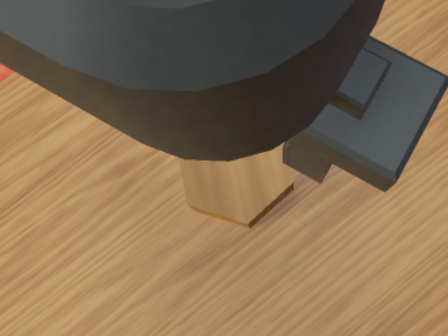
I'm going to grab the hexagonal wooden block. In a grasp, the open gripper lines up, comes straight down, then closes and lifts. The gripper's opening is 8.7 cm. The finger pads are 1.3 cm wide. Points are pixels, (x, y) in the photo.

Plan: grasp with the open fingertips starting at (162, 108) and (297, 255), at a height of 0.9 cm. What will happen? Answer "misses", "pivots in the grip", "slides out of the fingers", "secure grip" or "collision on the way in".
secure grip
